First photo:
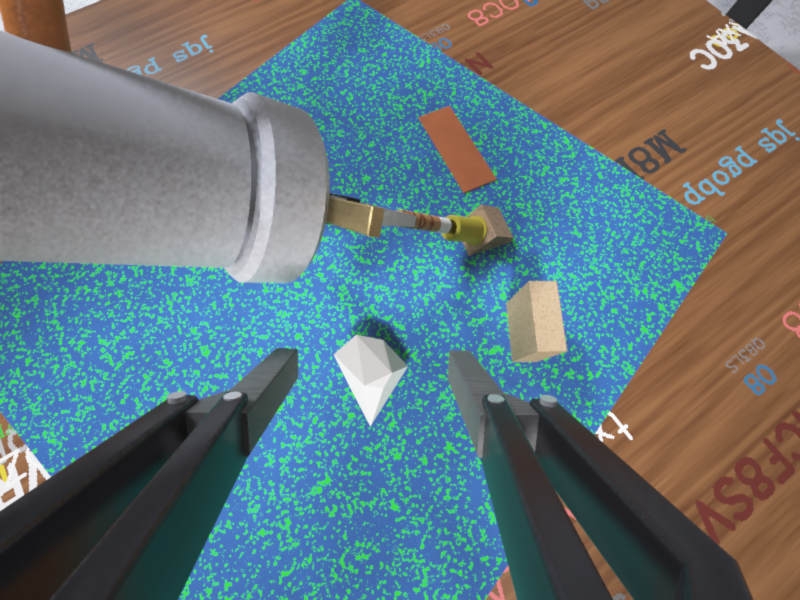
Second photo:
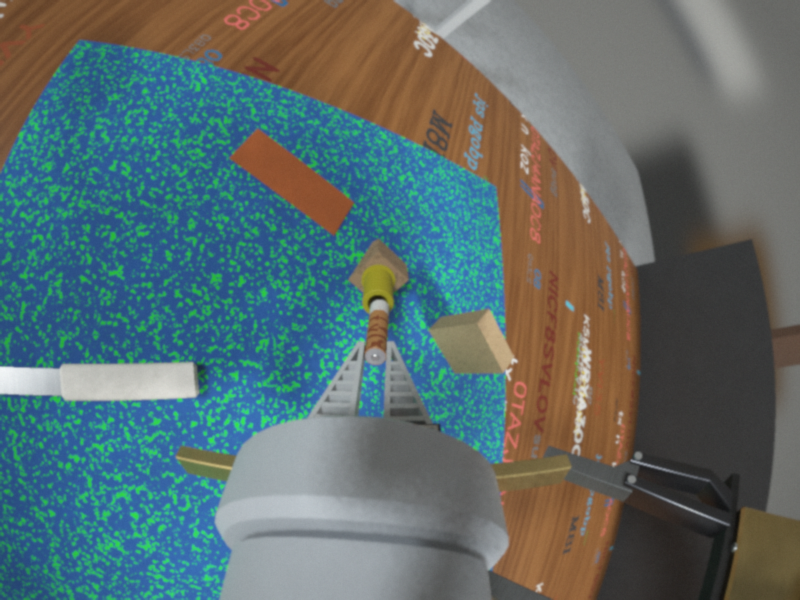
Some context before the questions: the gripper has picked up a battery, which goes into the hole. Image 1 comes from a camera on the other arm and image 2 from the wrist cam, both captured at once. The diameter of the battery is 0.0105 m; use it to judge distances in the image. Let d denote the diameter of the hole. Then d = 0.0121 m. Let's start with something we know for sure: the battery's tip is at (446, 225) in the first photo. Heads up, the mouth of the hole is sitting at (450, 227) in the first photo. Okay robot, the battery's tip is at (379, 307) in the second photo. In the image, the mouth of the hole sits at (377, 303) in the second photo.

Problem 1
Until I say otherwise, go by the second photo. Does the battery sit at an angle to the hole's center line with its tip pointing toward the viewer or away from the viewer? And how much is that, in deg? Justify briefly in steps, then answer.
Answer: Tip at (379, 307)
30 mm back along its center line: (376, 338)
If it were straight, that would be at (379, 340)
The difference has a component of 1.3 px toward the viewer
At about 1.62 px/mm, that's 1.3 / 1.62 = 0.8 mm
Its rear end leans asin(0.8 / 30) = 2° that way, so its tip points away from the viewer
Final answer: away, 2 degrees
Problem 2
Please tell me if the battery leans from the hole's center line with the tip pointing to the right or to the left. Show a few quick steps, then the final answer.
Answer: Tip at (379, 307)
30 mm back along its center line: (376, 338)
If it were straight, that would be at (379, 340)
The difference has a component of 2.5 px to the left
At about 2.04 px/mm, that's 2.5 / 2.04 = 1.2 mm
Its rear end leans asin(1.2 / 30) = 2° that way, so its tip points to the right
Final answer: right
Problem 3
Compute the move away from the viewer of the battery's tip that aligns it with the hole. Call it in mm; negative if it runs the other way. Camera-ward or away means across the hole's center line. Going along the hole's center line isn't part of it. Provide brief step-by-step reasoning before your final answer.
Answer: The second photo: tip at (379, 307), hole at (377, 303)
The first photo: tip at (446, 225), hole at (450, 227)
Let g be the gap along the axis, d the offset away from the second photo's camera, and s the offset to the right in the second photo
s ≈ 1.1 mm
In the second photo it looks 2.2 mm out along the axis: 0.52 g + 0.85 d = 2.2
In the first photo it looks -1.1 mm across the axis (down is positive): 0.99 d + 0.13 s = -1.1
Solving: g = 6.3 mm, d = -1.3 mm
Final answer: 1.3
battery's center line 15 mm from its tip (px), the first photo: (430, 223)
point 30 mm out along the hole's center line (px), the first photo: (420, 224)
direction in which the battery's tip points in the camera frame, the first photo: [0.76, -0.03, 0.65]
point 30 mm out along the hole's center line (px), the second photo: (377, 334)
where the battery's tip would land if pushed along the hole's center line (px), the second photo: (379, 301)
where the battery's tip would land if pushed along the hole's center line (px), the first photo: (451, 226)
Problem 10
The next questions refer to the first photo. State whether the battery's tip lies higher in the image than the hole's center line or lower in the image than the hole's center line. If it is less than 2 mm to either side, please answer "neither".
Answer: neither
